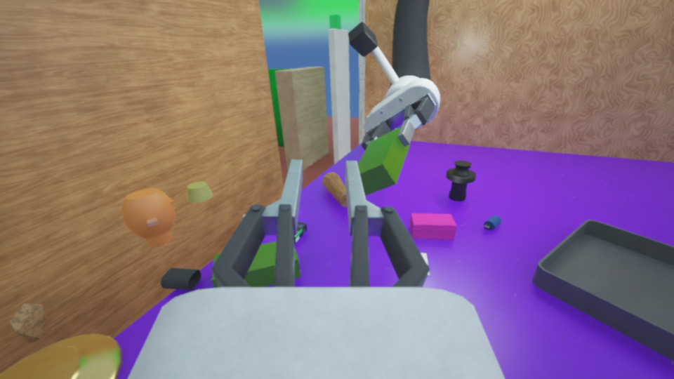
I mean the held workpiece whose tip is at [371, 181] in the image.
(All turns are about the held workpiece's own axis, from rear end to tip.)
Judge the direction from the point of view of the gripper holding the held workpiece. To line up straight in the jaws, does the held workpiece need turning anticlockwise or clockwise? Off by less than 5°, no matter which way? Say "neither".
neither
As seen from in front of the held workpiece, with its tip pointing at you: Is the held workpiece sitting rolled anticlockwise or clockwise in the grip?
Clockwise
